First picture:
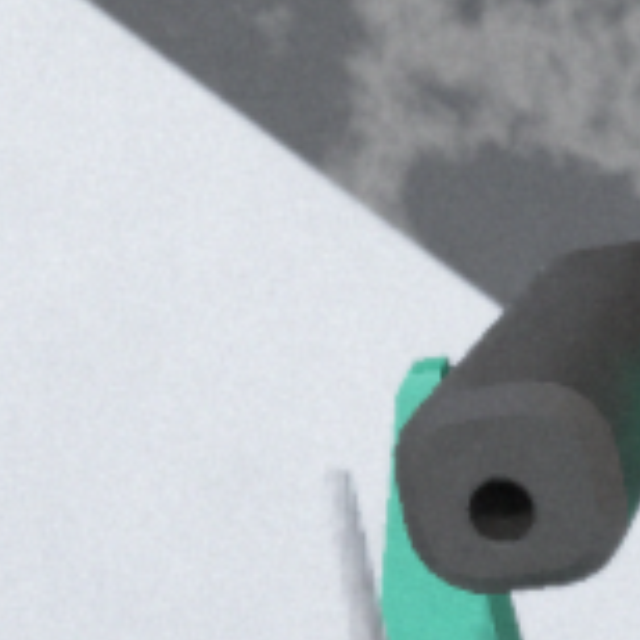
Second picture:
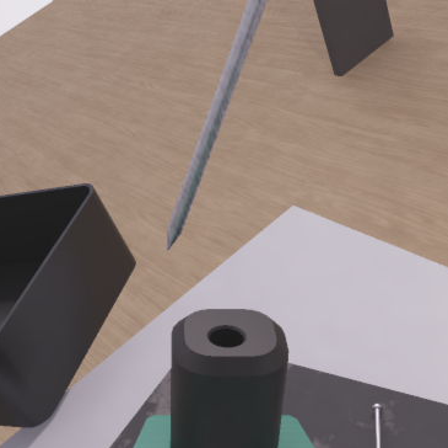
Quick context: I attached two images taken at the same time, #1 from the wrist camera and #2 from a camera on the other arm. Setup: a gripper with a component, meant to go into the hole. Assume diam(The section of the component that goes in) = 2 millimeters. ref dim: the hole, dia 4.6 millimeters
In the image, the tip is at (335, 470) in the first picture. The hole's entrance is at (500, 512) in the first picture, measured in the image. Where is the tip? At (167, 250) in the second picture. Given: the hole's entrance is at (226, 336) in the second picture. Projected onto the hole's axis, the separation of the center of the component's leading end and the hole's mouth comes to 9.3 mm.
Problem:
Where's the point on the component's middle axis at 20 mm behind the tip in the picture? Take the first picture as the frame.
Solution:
(352, 557)
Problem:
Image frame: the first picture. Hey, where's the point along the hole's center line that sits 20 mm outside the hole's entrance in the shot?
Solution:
(437, 607)
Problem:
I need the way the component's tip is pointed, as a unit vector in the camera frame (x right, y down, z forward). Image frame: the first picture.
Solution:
[0.00, -0.24, 0.97]
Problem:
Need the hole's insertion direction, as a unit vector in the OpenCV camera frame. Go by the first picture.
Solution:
[0.31, -0.26, 0.92]
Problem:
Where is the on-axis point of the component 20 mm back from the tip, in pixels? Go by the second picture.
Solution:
(218, 110)
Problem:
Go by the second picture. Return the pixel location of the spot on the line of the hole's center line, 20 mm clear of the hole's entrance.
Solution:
(234, 197)
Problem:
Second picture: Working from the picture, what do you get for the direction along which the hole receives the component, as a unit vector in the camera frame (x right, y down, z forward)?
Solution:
[-0.01, 0.82, 0.57]
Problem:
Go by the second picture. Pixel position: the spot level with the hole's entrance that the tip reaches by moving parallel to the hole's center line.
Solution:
(167, 308)
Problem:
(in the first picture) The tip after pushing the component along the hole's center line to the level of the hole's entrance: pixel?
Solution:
(370, 433)
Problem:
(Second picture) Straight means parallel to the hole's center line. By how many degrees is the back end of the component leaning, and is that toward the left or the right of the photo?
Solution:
18°, toward the right.
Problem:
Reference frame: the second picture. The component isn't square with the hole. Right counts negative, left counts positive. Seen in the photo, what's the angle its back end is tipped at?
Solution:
-18°
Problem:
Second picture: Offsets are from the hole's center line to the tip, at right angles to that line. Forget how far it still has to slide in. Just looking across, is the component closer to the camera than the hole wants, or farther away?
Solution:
farther away
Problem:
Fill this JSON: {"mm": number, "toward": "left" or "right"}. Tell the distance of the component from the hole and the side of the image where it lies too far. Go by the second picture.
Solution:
{"mm": 8, "toward": "left"}
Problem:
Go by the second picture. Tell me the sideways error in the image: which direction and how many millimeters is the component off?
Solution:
Left, 8 mm
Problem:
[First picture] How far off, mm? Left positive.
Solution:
9 mm
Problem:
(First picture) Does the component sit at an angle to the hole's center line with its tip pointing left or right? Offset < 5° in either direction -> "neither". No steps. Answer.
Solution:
left
